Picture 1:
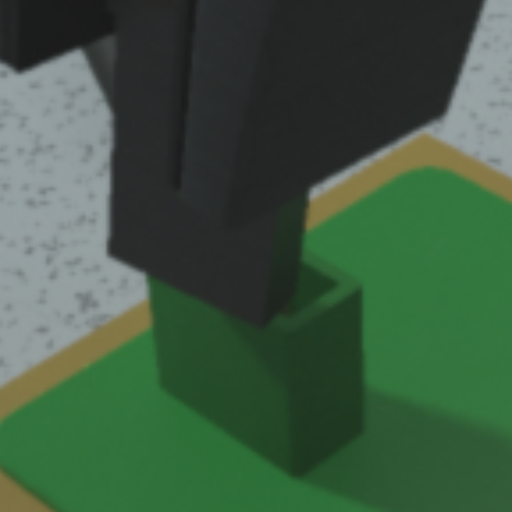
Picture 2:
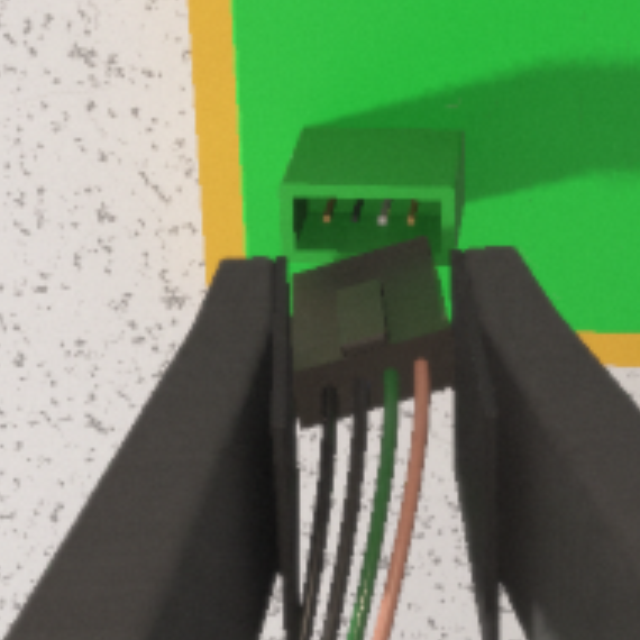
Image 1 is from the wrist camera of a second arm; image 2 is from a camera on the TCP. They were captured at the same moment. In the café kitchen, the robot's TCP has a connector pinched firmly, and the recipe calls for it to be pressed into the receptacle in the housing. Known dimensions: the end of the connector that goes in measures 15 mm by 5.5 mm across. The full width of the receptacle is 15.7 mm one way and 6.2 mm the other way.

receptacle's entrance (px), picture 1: (250, 261)
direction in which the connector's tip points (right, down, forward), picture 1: [-0.18, 0.70, 0.69]
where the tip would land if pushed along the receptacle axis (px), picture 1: (202, 289)

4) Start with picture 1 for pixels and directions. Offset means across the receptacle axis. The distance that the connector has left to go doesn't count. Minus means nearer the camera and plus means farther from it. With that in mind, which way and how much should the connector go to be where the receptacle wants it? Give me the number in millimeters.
+3.3 mm

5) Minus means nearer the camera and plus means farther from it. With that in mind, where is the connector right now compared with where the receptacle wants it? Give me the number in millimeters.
-3.3 mm

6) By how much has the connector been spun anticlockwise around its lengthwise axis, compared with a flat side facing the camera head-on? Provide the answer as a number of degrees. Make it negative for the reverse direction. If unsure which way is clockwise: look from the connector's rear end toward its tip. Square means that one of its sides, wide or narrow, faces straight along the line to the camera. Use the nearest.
-29
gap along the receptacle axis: 0.12 cm
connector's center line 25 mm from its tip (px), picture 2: (374, 372)
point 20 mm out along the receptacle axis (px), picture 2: (344, 307)
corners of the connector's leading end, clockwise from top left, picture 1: (106, 259), (143, 224), (295, 296), (262, 333)
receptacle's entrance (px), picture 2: (367, 225)

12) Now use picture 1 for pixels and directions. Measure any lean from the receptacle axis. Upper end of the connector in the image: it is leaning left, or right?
right

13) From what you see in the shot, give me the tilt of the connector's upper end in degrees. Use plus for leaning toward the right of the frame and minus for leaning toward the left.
8°
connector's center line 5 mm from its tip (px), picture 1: (205, 233)
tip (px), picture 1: (201, 277)
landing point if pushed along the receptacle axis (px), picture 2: (367, 272)
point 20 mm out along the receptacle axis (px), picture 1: (236, 61)

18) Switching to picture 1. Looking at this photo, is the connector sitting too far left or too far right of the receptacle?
It's sitting too far left.

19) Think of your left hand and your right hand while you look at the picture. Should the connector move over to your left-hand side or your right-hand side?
It should move over to the right-hand side.

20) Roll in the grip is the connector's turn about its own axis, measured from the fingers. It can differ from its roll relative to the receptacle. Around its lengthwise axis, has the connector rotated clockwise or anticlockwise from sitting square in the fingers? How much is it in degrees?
anticlockwise, 15°
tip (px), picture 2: (365, 276)

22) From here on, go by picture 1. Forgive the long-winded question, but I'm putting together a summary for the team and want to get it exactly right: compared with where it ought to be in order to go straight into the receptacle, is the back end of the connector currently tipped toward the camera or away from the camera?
Toward

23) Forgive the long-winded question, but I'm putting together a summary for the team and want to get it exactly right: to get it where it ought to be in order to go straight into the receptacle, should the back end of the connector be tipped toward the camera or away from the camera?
Away

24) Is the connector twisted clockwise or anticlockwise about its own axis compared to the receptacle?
anticlockwise

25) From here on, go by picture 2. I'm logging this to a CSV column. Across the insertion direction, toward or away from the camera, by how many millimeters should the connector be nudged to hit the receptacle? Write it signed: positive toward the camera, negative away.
5.2

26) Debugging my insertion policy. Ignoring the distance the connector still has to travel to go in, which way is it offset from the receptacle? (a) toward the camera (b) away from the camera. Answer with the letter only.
b

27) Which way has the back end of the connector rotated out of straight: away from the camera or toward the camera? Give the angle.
Toward the camera, 5°

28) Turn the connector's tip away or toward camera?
toward
